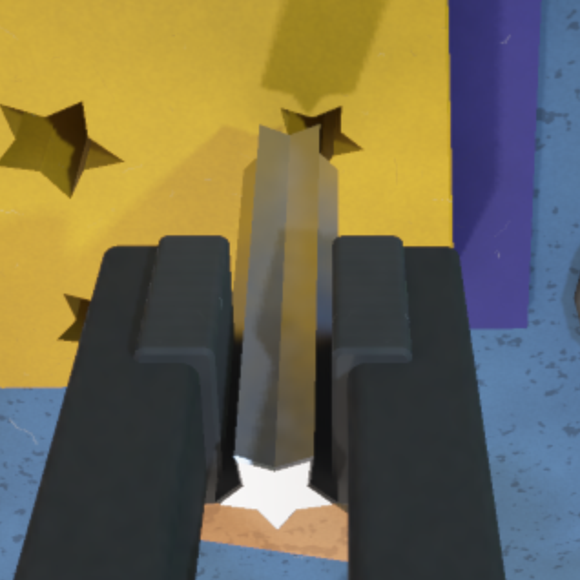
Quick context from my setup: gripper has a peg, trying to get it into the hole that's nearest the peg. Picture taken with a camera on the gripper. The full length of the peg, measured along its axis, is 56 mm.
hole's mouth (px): (314, 139)
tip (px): (290, 155)
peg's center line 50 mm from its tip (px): (277, 444)
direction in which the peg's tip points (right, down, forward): [0.00, -0.68, 0.73]
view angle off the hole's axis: 41°
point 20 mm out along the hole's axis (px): (306, 240)
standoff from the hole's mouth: 0.0072 m
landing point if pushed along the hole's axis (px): (294, 121)
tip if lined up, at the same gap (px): (311, 173)
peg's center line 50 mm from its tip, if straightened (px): (258, 464)
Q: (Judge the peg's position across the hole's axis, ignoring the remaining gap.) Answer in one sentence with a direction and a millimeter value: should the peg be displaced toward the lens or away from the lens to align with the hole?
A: It should be displaced 2.8 mm away from the lens.
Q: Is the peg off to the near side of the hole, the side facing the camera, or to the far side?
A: near
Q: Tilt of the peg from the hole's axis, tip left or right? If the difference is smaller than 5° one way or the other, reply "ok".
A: ok
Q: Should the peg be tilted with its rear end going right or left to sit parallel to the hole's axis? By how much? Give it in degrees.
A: left, 2°
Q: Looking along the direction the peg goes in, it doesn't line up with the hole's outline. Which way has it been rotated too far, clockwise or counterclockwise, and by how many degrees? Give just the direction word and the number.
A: clockwise 4
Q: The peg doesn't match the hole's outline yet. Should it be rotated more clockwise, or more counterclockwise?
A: It should be rotated more counterclockwise.
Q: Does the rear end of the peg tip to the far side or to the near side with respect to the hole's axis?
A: near side
